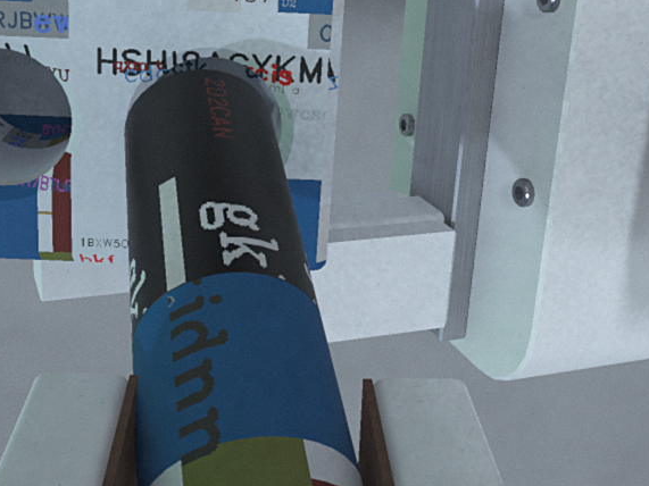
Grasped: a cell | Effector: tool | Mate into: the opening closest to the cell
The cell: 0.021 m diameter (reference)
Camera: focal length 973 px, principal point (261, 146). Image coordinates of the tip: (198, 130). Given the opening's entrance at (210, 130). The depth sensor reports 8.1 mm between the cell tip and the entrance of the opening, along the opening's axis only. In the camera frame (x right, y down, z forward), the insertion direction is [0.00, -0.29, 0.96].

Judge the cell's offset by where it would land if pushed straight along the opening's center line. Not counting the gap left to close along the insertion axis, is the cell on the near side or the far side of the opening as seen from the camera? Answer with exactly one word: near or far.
near

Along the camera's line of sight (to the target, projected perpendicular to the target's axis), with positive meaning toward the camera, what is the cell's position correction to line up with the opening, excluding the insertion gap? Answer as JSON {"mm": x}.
{"mm": -2.0}

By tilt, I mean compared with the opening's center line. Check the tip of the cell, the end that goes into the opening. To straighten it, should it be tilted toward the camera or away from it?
Away from it

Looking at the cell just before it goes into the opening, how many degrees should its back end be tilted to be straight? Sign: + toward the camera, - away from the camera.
+18°

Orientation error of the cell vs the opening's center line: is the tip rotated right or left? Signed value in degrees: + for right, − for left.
-11

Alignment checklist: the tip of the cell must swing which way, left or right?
right

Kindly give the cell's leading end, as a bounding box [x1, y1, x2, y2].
[124, 68, 271, 187]

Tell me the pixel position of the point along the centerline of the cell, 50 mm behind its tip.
(239, 417)

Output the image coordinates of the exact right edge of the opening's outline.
(280, 143)

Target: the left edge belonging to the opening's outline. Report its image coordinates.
(139, 116)

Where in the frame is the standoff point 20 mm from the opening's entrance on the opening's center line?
(202, 172)

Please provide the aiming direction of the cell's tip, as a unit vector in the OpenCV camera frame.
[-0.13, -0.59, 0.79]

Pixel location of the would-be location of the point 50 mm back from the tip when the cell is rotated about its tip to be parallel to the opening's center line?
(166, 279)

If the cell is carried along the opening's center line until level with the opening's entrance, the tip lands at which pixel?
(202, 115)
